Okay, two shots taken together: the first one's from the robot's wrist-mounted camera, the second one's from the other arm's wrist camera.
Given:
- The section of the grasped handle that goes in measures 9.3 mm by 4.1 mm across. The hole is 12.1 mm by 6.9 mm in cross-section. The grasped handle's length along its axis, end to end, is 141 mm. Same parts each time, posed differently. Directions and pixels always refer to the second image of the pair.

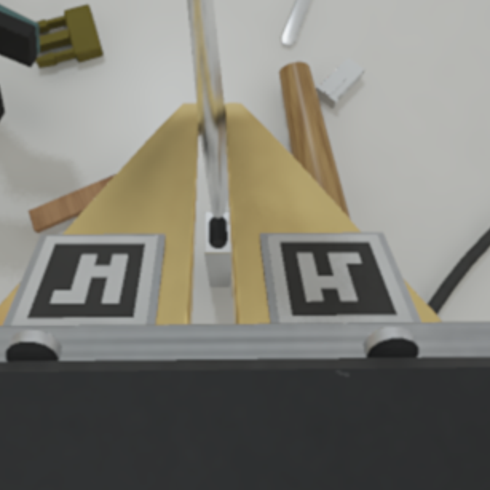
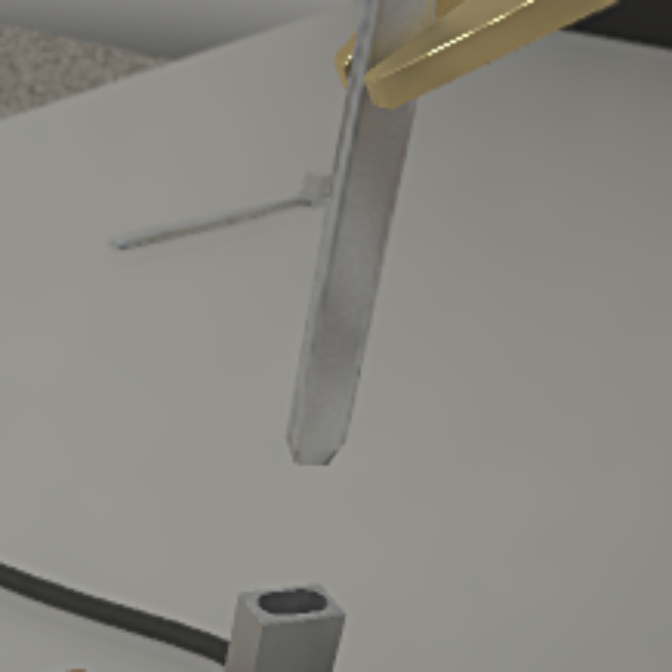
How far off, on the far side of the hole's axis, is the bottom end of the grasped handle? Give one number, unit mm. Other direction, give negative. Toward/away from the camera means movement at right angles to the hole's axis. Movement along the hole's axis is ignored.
0.3
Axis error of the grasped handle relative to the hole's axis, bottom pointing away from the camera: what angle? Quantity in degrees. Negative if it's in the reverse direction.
2
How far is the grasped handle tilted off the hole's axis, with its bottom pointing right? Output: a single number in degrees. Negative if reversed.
1
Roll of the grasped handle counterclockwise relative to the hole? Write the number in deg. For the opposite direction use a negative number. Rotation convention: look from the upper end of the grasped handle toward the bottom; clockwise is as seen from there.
-14
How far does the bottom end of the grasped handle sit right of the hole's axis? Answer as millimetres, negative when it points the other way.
-1.7
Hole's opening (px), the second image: (292, 602)

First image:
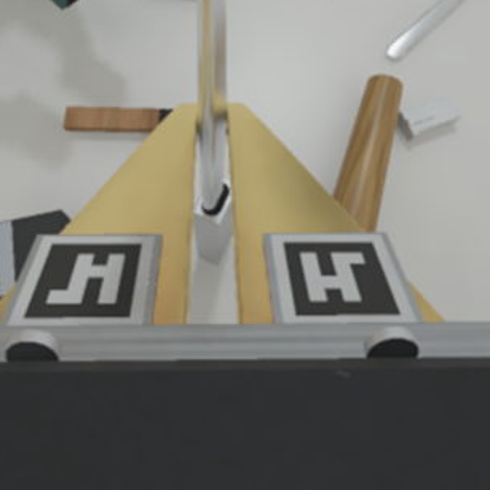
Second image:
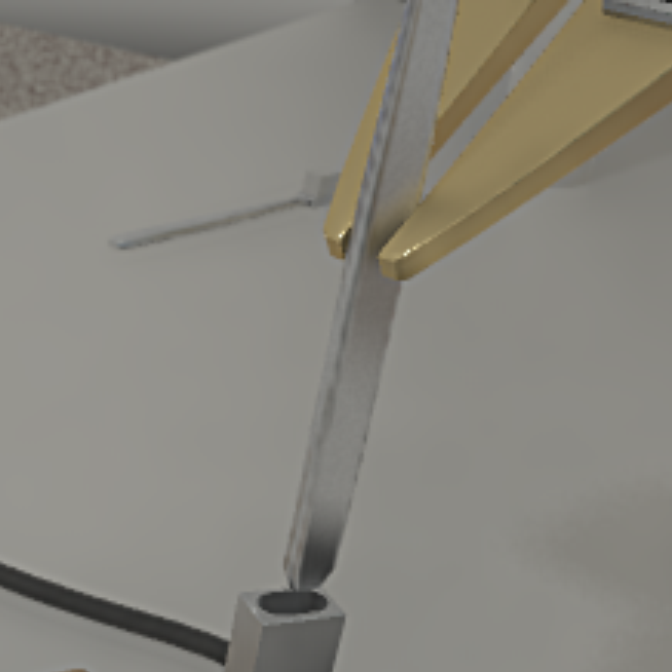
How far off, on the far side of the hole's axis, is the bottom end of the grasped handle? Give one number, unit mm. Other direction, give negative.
0.5
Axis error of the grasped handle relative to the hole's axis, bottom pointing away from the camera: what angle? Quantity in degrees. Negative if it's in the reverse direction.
0
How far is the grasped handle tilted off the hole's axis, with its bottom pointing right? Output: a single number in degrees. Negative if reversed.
0
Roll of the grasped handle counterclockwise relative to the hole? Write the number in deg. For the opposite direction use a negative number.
1
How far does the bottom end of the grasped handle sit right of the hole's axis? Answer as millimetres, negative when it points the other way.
1.5
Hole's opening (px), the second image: (292, 602)

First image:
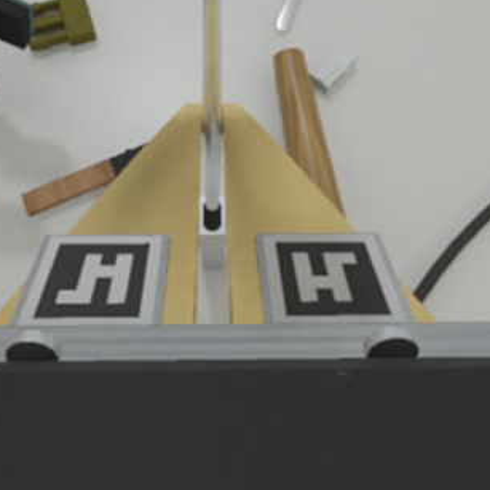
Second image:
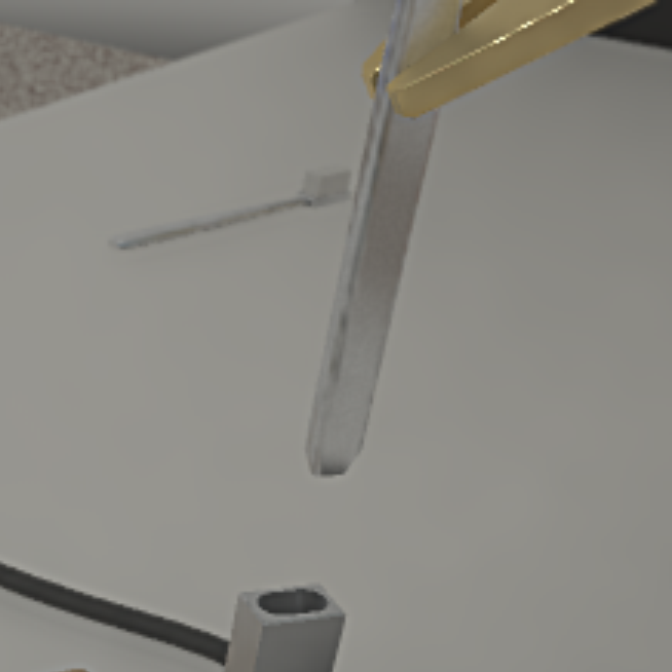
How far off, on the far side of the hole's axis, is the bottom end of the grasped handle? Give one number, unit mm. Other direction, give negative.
0.7
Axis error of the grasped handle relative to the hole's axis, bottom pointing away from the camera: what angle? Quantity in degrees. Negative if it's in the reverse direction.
0
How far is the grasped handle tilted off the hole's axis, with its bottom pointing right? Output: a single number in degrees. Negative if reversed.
0
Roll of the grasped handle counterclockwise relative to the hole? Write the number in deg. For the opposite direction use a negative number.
0
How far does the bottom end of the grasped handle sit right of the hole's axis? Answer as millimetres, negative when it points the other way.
1.1
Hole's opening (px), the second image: (292, 602)
